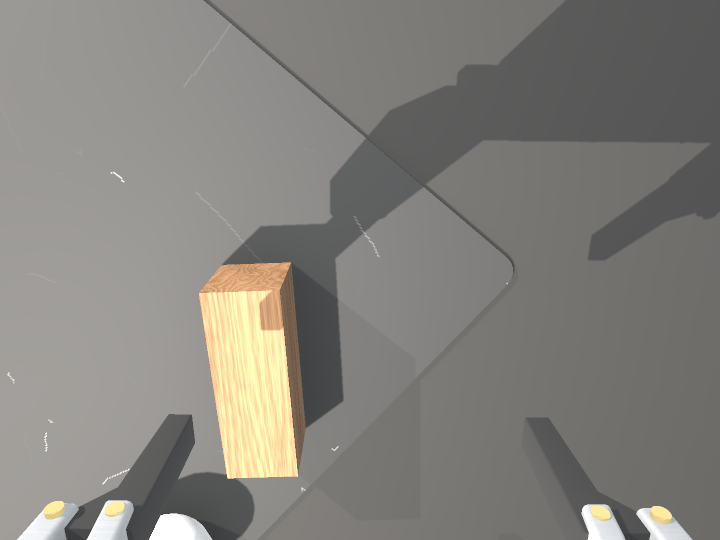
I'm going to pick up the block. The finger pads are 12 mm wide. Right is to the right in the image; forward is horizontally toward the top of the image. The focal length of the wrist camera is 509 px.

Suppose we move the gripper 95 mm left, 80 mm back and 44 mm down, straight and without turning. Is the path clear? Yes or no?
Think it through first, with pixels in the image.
Path of the gripper's tip: (358, 430) to (155, 515)
Height above the table: 76 mm to 32 mm
Nothing is in the way.
Answer: Yes
